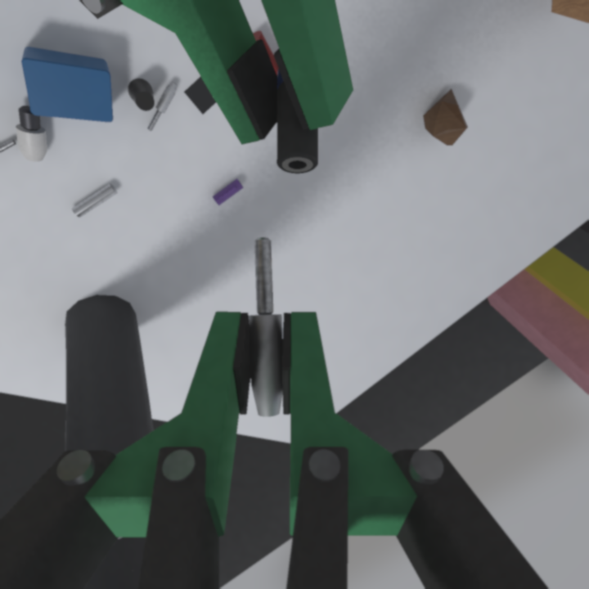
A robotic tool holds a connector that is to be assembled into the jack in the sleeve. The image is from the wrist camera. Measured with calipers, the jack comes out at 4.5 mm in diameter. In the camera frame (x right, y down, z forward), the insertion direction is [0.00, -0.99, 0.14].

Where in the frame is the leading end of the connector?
[262, 238]
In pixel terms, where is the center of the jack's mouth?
[297, 164]
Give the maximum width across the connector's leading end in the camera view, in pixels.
12 px
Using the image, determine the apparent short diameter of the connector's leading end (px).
2 px
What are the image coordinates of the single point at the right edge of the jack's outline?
[306, 165]
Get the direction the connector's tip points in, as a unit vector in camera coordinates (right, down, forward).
[-0.04, -1.00, 0.01]
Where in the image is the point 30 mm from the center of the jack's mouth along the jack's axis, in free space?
[297, 289]
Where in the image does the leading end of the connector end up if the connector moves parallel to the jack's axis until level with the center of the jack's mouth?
[263, 167]
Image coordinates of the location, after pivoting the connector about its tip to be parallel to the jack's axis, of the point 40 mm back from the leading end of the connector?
[260, 414]
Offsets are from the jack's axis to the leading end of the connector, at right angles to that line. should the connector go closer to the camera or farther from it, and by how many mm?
closer to the camera, 1.9 mm
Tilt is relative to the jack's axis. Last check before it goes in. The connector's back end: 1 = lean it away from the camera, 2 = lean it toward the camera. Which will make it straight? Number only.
2
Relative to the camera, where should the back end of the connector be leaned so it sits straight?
Toward the camera
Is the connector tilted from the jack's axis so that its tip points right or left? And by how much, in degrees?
left, 2°
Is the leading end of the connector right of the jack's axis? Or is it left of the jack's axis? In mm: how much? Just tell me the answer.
left, 8.1 mm
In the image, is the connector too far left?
Yes
